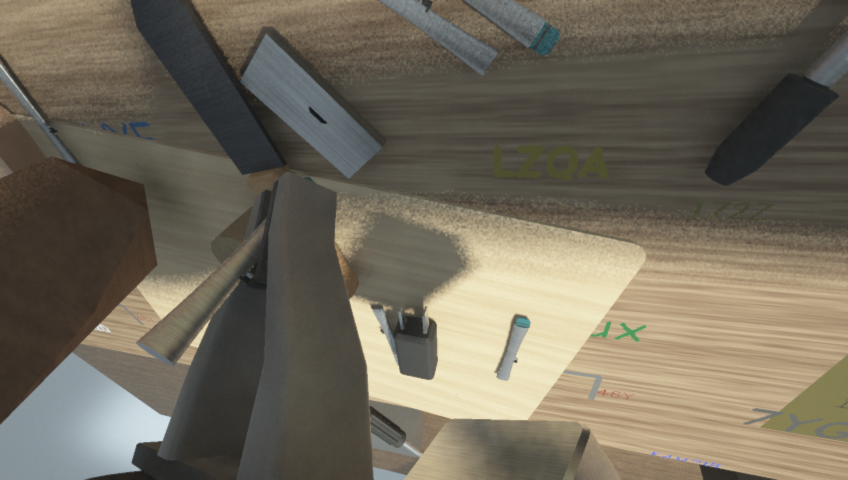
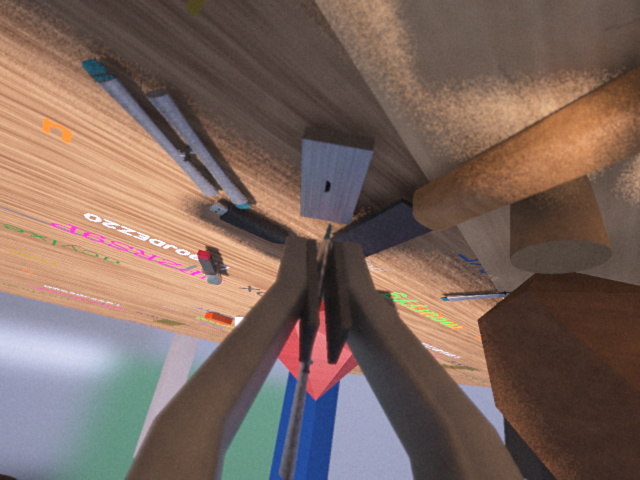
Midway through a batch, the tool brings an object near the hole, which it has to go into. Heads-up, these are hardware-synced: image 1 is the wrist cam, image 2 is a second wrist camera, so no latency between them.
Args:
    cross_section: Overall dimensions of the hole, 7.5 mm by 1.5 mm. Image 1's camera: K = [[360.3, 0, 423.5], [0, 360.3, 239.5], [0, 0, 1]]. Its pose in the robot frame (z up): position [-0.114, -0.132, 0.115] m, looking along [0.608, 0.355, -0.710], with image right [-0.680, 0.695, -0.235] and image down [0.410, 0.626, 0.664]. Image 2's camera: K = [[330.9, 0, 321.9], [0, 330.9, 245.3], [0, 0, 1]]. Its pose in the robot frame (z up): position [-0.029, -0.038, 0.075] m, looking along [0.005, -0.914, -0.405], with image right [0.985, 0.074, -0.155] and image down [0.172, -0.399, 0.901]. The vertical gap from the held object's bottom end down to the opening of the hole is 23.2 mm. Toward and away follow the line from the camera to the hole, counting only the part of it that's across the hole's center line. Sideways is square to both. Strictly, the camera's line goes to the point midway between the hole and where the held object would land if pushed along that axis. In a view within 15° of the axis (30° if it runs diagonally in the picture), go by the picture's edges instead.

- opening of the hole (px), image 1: [317, 116]
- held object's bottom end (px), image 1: [314, 183]
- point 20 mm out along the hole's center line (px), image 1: [288, 143]
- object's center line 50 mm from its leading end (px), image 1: [205, 300]
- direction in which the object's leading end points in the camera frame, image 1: [0.26, -0.63, 0.73]
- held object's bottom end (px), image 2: [329, 227]
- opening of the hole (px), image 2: [327, 187]
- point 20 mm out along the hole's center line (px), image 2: [319, 235]
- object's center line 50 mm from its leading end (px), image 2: [297, 409]
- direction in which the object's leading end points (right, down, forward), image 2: [0.16, -0.92, 0.36]
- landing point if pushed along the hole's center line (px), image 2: [339, 165]
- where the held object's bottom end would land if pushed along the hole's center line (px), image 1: [343, 148]

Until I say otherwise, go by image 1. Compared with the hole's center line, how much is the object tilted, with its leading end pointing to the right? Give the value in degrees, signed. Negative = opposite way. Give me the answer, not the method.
3

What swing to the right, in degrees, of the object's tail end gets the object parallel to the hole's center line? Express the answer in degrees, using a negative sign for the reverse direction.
3

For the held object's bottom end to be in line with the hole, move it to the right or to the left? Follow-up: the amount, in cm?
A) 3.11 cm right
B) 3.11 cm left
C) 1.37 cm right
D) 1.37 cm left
D

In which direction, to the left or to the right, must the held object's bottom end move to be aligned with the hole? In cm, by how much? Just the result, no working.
left, 1.37 cm

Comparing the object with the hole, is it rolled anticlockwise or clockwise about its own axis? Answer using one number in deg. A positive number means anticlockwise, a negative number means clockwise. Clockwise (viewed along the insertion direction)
-5

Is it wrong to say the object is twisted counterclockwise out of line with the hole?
Yes

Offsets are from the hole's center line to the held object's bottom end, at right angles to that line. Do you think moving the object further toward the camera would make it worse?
No

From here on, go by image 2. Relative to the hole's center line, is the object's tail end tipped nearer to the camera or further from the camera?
further

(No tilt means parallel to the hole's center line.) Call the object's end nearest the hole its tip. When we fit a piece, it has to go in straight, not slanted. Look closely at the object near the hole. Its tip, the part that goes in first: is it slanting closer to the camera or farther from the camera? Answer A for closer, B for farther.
A

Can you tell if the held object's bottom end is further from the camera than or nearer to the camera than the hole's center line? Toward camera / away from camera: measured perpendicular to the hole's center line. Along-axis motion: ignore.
nearer

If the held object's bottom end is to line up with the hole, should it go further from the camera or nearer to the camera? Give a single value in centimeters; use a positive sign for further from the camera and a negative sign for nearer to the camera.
1.37
